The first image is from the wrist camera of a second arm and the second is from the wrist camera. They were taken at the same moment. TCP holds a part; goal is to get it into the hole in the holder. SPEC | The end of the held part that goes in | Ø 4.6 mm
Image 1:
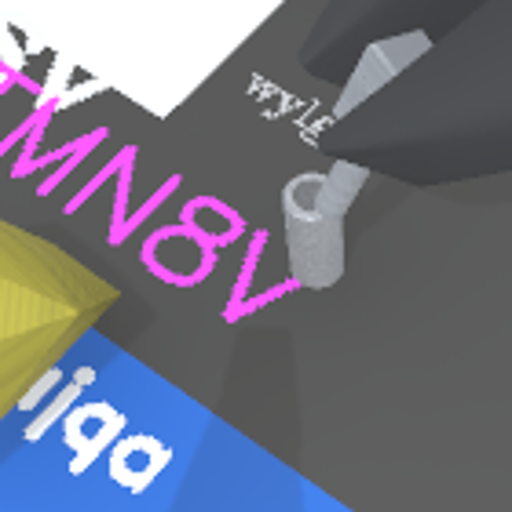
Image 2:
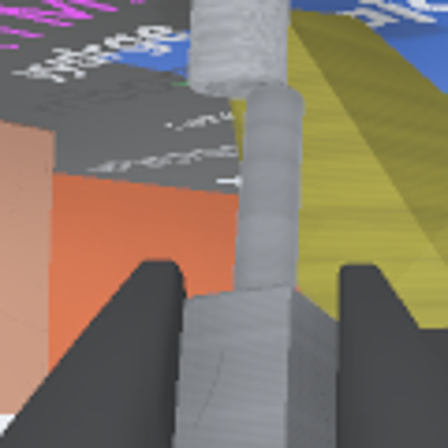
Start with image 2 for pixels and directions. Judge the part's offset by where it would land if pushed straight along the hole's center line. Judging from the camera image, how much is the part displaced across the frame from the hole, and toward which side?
3.1 mm toward the right

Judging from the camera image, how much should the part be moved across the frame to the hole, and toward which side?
3.1 mm toward the left
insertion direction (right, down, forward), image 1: [0.01, 0.50, 0.87]

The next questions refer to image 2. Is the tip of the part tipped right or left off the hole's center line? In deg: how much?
2 degrees right
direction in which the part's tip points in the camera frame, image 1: [-0.35, 0.53, 0.77]
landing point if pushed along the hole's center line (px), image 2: (275, 84)

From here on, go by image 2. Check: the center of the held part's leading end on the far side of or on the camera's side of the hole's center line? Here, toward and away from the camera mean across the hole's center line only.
camera's side

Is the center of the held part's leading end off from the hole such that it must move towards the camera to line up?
no
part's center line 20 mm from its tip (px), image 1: (380, 120)
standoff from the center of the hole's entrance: 1.1 mm
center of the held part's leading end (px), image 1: (328, 207)

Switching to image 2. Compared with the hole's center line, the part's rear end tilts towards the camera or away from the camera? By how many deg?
22 degrees towards

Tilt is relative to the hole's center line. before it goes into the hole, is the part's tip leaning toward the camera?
no
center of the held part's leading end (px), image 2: (275, 98)
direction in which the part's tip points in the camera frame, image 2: [0.01, -0.89, 0.46]
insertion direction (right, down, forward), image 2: [0.02, -0.99, 0.10]
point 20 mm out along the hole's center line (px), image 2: (230, 332)
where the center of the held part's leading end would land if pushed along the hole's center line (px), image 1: (329, 212)
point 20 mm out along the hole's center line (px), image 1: (304, 109)
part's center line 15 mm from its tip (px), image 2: (265, 271)
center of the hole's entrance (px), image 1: (311, 195)
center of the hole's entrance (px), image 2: (237, 89)

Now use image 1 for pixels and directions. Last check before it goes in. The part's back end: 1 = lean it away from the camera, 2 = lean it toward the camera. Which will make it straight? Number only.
2
